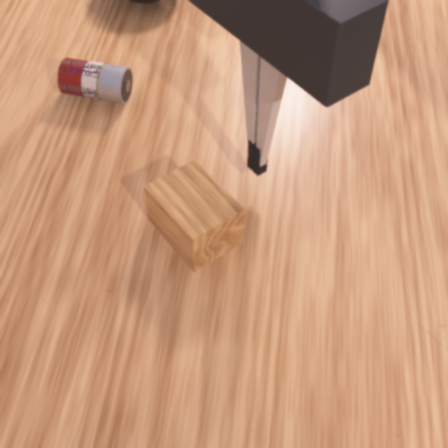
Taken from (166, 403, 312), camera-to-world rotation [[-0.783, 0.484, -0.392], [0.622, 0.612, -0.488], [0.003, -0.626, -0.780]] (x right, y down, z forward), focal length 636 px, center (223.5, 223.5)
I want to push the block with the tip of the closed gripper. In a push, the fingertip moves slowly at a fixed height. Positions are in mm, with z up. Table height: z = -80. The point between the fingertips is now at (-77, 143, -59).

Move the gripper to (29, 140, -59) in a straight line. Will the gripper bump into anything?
Yes
